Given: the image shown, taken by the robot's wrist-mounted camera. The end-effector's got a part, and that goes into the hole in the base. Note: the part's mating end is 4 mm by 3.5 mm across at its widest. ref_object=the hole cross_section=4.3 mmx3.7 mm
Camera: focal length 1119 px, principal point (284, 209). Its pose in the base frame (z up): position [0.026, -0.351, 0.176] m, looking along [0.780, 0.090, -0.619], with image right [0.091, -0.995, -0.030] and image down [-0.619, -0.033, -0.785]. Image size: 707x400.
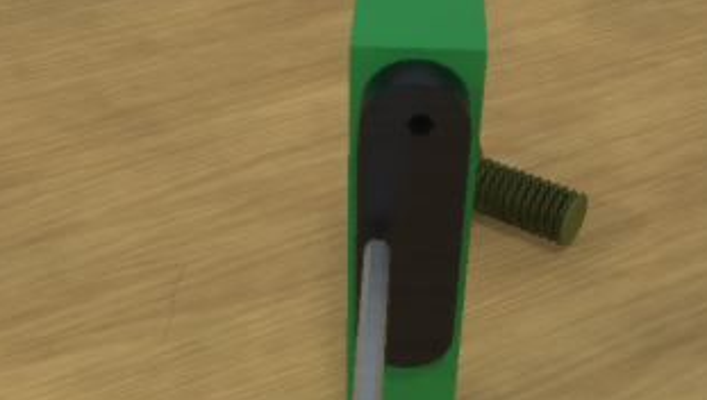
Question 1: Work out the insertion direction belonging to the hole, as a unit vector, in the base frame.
[1.00, -0.02, 0.00]
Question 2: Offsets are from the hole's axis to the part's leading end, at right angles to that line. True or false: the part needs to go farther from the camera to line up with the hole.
False
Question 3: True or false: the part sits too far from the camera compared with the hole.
True
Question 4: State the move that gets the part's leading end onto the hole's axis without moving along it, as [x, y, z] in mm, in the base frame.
[-0.1, -5.8, 21.9]
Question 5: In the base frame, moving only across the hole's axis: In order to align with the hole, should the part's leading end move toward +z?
yes
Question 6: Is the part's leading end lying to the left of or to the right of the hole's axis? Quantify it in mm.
5.7 mm left
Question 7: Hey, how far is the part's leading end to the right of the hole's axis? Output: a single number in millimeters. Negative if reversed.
-5.7
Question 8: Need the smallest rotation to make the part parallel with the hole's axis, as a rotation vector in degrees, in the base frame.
[0, 0, 0]
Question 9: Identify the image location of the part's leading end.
(377, 247)
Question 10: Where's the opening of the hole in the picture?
(420, 125)
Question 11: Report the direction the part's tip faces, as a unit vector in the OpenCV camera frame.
[0.11, -0.61, 0.78]
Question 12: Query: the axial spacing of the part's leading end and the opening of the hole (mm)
2.8
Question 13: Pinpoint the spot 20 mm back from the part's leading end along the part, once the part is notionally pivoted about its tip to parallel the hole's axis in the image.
(371, 336)
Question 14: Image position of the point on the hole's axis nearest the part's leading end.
(420, 135)
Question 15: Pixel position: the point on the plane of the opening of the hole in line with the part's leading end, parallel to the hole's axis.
(378, 236)
